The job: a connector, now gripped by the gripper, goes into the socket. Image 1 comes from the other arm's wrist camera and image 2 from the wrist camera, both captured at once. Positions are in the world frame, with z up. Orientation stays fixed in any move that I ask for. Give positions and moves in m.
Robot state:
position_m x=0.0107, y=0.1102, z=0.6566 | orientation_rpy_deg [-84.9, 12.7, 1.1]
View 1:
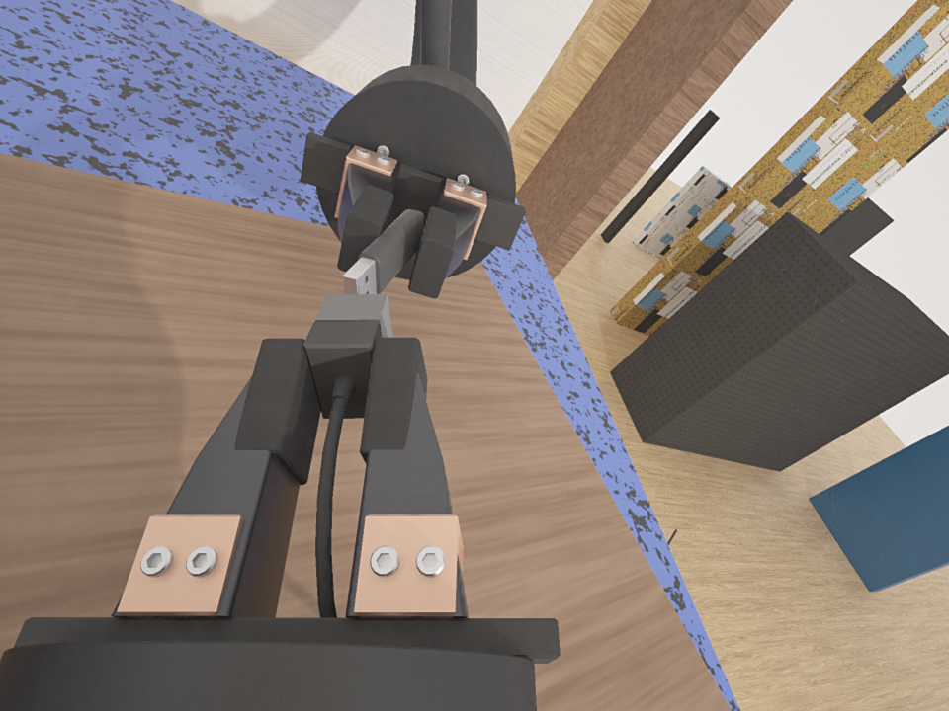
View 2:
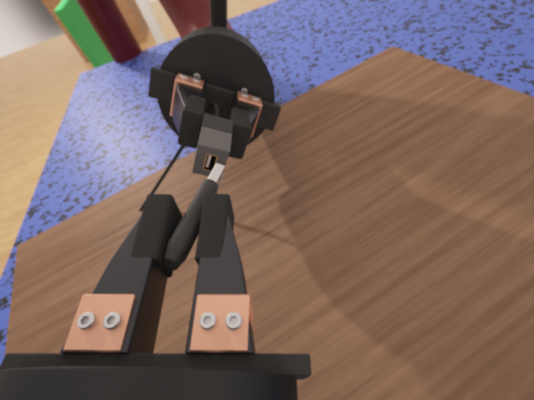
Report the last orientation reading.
[-84.9, 12.7, 1.1]
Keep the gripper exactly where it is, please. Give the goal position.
x=0.0107, y=0.1102, z=0.6566
